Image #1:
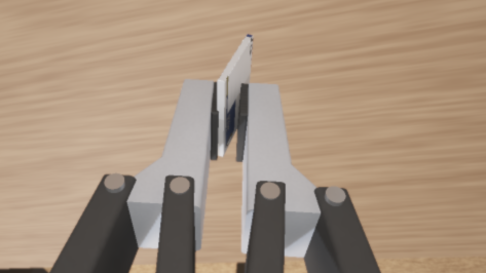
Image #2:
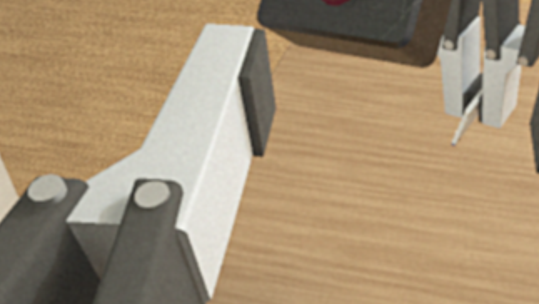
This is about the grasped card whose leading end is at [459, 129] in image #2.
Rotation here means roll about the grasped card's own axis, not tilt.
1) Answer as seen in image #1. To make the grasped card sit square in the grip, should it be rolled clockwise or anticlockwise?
anticlockwise
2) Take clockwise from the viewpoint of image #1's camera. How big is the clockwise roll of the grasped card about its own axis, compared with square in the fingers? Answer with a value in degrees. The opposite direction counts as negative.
19
